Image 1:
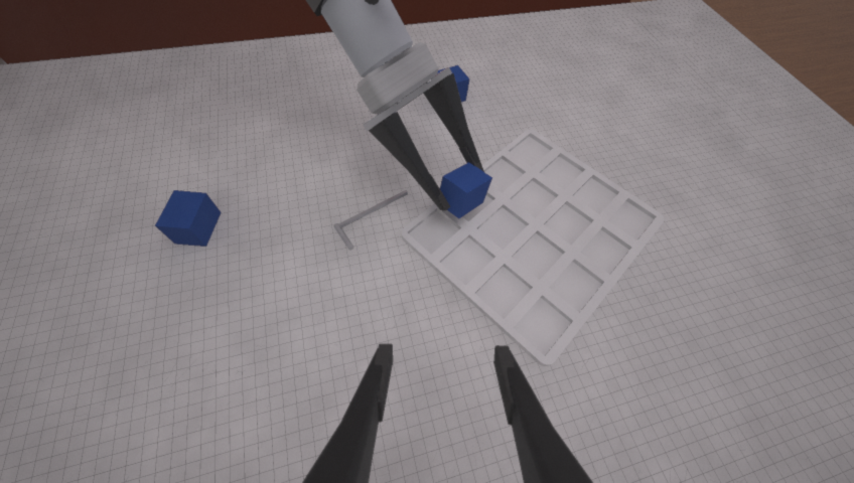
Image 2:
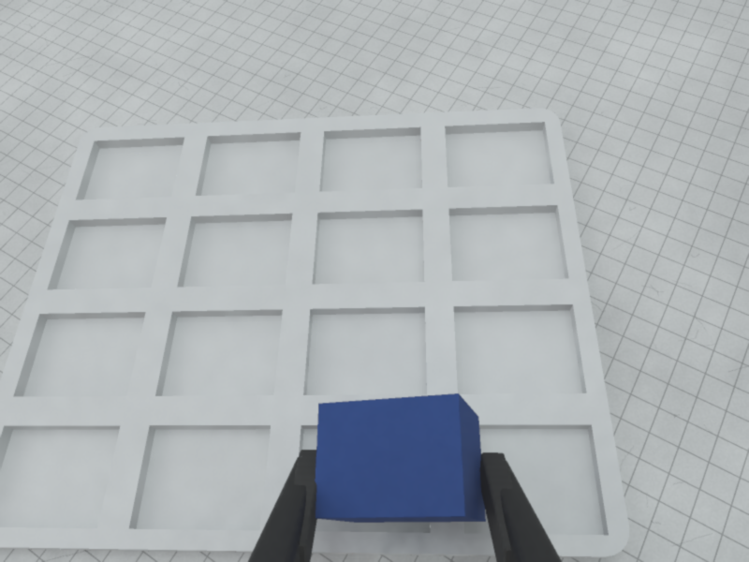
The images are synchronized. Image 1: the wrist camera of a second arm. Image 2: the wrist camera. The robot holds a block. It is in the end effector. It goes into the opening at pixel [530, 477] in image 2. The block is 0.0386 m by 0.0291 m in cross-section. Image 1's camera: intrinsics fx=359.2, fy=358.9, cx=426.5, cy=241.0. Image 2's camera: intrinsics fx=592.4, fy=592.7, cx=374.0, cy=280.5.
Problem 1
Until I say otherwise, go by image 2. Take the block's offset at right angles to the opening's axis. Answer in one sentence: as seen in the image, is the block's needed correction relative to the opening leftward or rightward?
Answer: Its needed correction is rightward.
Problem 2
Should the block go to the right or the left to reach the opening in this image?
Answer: The right
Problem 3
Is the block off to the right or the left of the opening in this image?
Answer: The left
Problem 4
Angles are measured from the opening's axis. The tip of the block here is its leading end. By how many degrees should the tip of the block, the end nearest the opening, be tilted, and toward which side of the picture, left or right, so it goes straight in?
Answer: 14° to the left
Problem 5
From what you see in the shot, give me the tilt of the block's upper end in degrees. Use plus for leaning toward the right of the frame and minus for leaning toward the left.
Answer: -14°
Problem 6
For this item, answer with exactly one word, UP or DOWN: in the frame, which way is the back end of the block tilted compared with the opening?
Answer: DOWN
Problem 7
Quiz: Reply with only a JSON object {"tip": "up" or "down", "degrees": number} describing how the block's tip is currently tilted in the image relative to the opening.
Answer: {"tip": "up", "degrees": 4}
